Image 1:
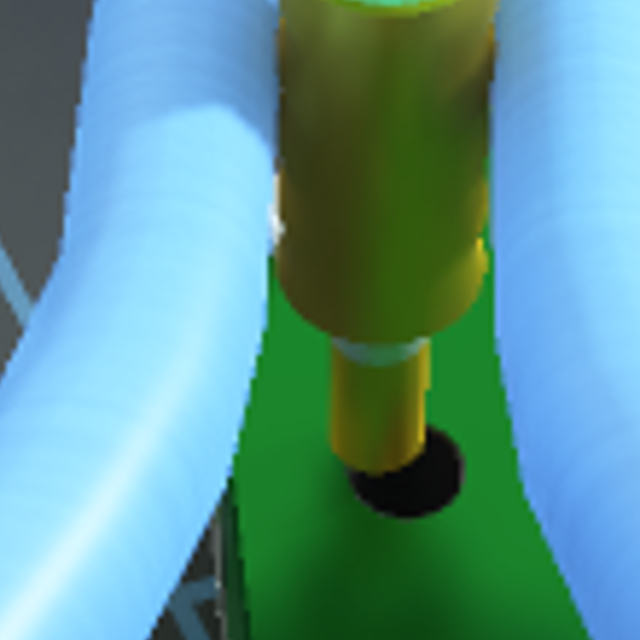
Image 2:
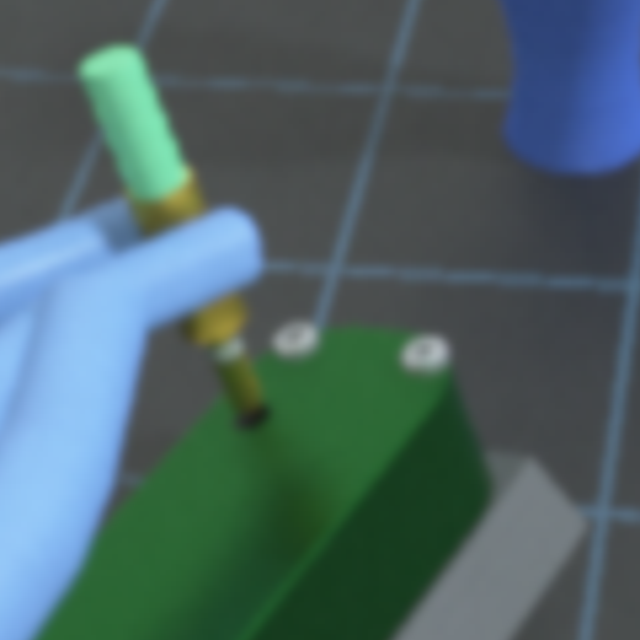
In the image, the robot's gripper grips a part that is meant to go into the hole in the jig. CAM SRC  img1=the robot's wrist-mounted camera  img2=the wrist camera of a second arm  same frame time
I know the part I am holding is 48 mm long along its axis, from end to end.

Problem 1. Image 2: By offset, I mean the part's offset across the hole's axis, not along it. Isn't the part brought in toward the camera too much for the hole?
No

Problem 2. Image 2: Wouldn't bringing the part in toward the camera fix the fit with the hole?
Yes

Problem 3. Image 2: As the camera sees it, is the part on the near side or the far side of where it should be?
the far side

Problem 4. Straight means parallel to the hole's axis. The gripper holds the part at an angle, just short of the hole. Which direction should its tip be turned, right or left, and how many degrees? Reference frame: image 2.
Right, 2 degrees

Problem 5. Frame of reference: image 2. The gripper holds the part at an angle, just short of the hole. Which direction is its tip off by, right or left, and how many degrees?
Left, 2 degrees
